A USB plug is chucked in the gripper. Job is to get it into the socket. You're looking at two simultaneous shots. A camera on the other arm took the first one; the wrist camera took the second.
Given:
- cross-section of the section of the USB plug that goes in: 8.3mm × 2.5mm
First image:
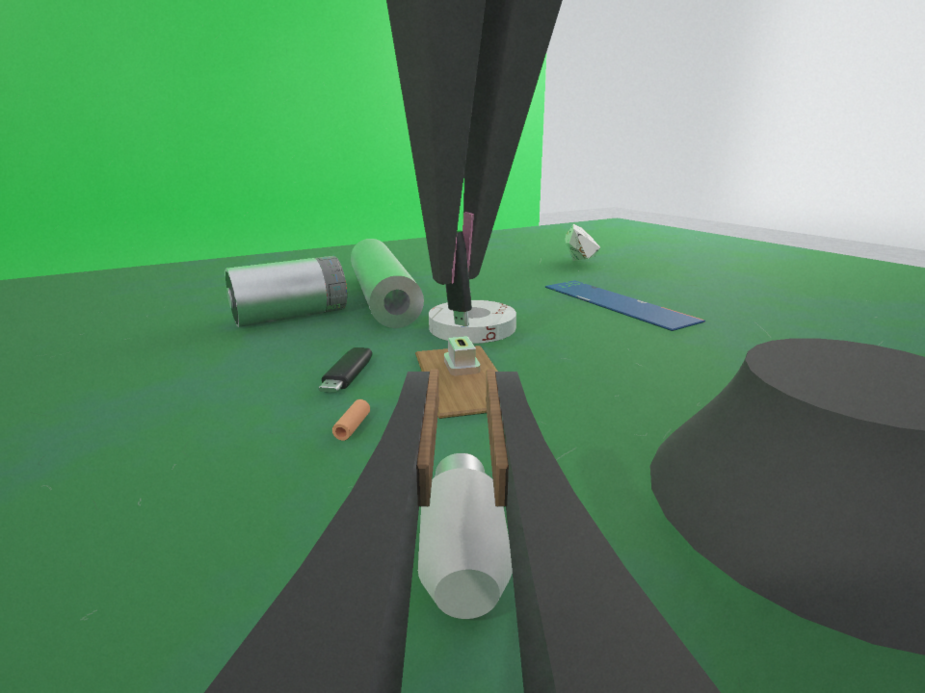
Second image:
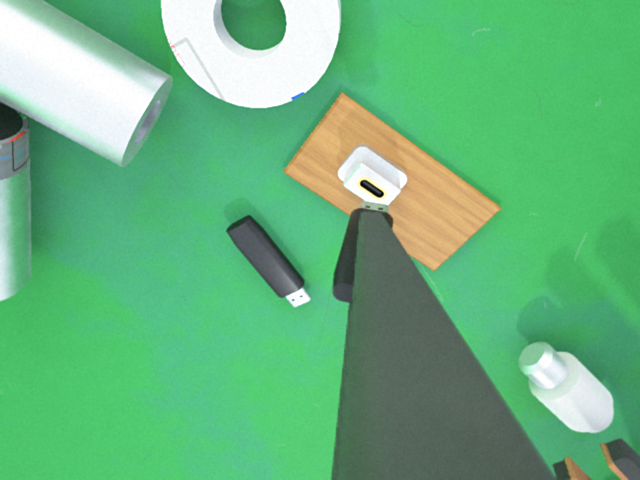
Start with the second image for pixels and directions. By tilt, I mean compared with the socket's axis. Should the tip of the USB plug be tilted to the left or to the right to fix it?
The tip should be tilted to the left.

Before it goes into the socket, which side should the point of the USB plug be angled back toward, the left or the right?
It should be angled back toward the left.

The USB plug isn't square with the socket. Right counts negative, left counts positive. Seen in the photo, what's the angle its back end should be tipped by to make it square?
-6°

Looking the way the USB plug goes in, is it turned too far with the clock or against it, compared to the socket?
Against it

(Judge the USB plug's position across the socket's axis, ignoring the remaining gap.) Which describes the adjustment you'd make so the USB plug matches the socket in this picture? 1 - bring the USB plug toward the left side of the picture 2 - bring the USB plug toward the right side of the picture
1

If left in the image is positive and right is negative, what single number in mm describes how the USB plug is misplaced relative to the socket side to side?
-1.0 mm

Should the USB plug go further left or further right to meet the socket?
left

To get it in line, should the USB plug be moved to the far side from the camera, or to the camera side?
To the camera side, 0.7 mm.

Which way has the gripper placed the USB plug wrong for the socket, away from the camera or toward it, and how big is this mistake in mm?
Away from the camera, 0.7 mm.
